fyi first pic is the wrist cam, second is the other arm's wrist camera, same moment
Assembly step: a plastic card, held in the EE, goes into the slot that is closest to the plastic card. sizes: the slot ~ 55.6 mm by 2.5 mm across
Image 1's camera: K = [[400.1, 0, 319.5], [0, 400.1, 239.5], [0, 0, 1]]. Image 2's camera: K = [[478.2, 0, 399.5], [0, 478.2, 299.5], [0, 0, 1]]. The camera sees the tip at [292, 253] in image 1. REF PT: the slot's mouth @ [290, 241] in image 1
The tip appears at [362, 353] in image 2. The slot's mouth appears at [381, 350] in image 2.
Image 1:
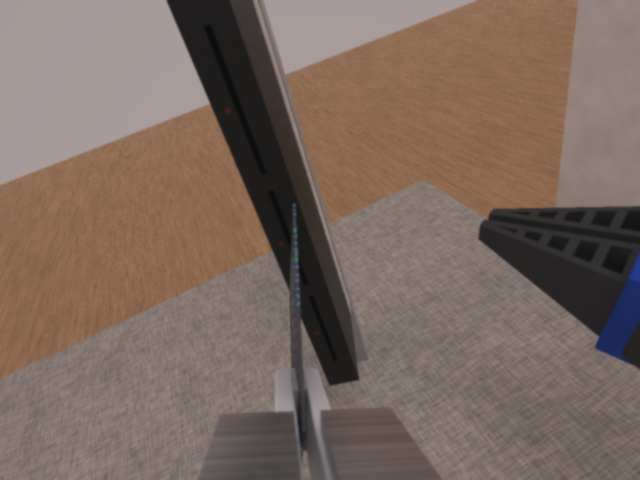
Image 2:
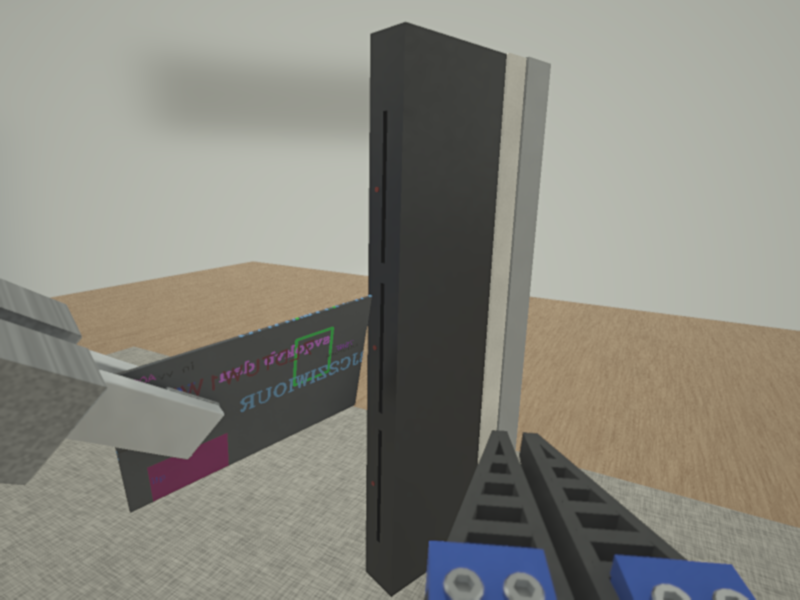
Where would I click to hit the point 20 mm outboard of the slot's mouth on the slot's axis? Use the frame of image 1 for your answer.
[288, 270]
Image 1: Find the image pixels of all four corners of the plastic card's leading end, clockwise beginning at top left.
[292, 206], [295, 206], [291, 292], [289, 292]
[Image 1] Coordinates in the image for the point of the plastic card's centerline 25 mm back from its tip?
[293, 298]
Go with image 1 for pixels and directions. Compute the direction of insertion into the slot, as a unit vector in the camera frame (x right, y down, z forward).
[-0.04, -0.59, 0.80]
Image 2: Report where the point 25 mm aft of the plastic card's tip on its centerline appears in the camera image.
[307, 376]
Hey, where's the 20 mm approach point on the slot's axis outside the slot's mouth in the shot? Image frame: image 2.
[340, 361]
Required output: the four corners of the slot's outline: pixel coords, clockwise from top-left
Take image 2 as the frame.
[380, 282], [384, 283], [382, 414], [378, 412]
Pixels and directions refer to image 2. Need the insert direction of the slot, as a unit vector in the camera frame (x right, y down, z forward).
[0.75, -0.14, 0.65]
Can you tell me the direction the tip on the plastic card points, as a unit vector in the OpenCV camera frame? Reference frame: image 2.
[0.74, -0.25, 0.62]
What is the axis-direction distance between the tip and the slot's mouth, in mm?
10.7 mm
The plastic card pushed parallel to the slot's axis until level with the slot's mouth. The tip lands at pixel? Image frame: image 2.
[383, 348]
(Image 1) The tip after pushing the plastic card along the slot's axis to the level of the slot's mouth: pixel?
[292, 238]
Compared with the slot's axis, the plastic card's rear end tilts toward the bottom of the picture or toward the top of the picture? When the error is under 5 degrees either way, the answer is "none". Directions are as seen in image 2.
down
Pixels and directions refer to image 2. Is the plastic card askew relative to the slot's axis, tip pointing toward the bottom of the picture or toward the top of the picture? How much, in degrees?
up, 6 degrees
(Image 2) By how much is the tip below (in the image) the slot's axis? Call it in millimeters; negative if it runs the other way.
-0.5
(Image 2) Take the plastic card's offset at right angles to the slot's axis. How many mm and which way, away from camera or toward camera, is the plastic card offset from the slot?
1.9 mm toward the camera.
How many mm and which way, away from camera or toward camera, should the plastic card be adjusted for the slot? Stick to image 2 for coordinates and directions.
1.9 mm away from the camera.
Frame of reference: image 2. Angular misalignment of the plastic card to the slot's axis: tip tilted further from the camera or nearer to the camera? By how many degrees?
nearer, 2 degrees
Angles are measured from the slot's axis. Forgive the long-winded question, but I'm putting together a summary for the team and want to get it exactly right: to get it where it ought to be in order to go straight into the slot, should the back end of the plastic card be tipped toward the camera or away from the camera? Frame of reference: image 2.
Toward
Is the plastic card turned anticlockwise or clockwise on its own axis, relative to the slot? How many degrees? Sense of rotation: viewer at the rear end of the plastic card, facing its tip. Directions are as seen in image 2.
clockwise, 19 degrees
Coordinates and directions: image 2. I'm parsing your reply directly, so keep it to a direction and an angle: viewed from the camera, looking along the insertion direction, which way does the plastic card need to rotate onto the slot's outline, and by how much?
counterclockwise 19°
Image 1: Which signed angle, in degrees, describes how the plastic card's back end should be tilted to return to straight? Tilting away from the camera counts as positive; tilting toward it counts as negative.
-6°
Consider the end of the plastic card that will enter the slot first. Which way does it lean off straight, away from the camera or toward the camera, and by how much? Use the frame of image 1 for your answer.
Toward the camera, 6°
